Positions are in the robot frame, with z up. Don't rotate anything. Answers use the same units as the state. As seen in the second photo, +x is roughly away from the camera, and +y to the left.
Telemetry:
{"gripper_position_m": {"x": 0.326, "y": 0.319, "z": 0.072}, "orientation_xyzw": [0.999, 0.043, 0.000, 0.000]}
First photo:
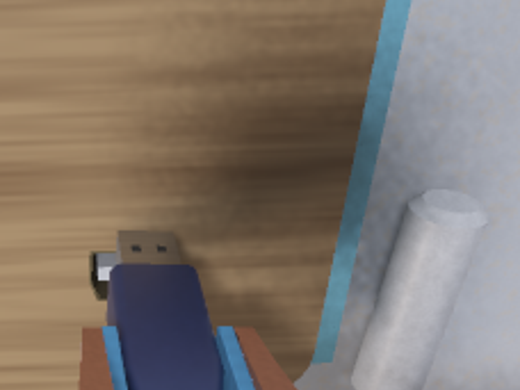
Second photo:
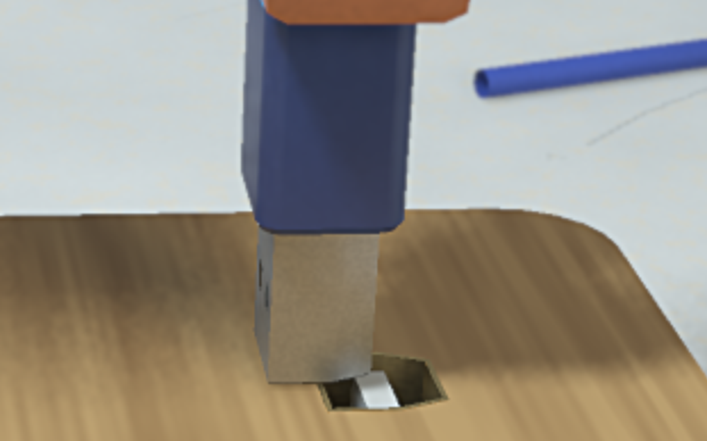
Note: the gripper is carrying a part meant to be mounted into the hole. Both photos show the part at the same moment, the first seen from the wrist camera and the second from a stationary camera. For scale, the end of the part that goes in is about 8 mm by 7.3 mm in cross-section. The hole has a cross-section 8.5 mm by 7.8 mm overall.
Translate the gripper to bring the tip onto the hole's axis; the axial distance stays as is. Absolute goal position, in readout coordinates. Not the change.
{"x": 0.323, "y": 0.315, "z": 0.072}
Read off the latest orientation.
[0.999, 0.043, 0.000, 0.000]
